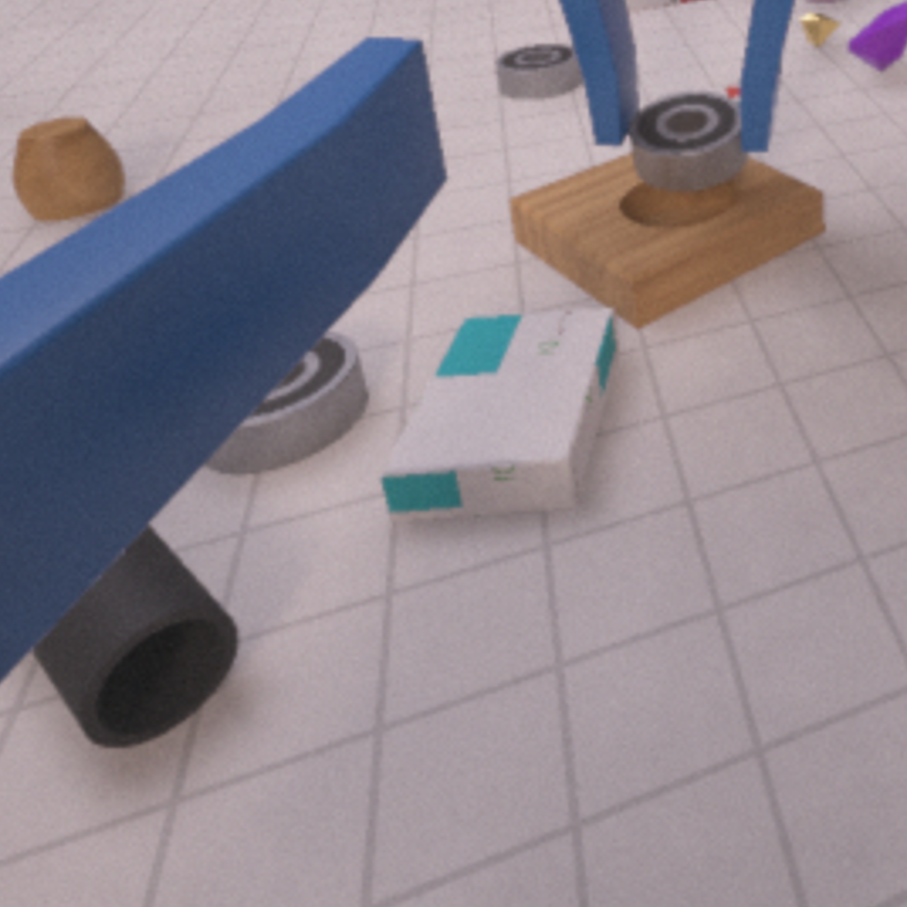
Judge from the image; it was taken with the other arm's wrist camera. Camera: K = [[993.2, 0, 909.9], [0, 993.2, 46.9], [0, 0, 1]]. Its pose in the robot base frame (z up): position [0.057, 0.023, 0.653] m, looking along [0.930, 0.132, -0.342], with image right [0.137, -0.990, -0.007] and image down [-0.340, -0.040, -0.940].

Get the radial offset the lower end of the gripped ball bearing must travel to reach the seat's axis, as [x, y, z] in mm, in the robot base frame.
[-6.5, 2.1, 0.0]

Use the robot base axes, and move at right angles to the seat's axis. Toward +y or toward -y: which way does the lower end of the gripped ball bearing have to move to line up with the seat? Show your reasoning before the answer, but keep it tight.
Move to the right ≈ -4.4 mm, along [0.38, -0.93, 0.00]
Move away from the viewer ≈ -5.2 mm, along [0.93, 0.38, 0.00]
y: -4.4 × -0.93 + -5.2 × 0.38 = 2.1 mm
=> +y

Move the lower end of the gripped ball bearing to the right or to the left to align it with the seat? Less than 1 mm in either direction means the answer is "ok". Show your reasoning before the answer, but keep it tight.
Leading end at (692, 156), seat at (680, 197)
Gap along the axis ≈ 10.3 mm
Pushed straight in, it lands at (695, 187)
Its miss has a component of 15.7 px to the right
Scale that way ≈ 3.53 px/mm
Offset = 15.7 / 3.53 = 4.4 mm
=> Left

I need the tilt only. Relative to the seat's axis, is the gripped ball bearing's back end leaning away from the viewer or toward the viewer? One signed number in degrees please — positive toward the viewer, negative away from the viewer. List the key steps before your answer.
If it were straight, the gripped ball bearing would be seen about 64° from end-on
It's seen about 55° from end-on
Its back end leans 64 - 55 = 9° toward the viewer, so its leading end points away from the viewer
=> 9

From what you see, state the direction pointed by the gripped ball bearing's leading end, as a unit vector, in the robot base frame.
[0.17, 0.03, -0.99]

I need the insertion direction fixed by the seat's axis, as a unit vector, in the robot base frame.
[0.00, 0.00, -1.00]

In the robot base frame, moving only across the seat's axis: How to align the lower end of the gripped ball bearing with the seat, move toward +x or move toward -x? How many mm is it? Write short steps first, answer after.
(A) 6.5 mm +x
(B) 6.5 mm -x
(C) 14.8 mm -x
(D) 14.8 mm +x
Move to the right ≈ -4.4 mm, along [0.38, -0.93, 0.00]
Move away from the viewer ≈ -5.2 mm, along [0.93, 0.38, 0.00]
x: -4.4 × 0.38 + -5.2 × 0.93 = -6.5 mm
=> B
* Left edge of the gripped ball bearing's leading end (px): (634, 164)
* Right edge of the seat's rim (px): (739, 190)
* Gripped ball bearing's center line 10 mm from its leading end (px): (688, 127)
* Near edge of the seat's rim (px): (682, 226)
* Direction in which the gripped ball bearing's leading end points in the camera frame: [0.00, 0.87, 0.50]
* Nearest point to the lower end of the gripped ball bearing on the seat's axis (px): (677, 166)
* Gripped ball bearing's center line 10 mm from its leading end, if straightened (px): (689, 124)
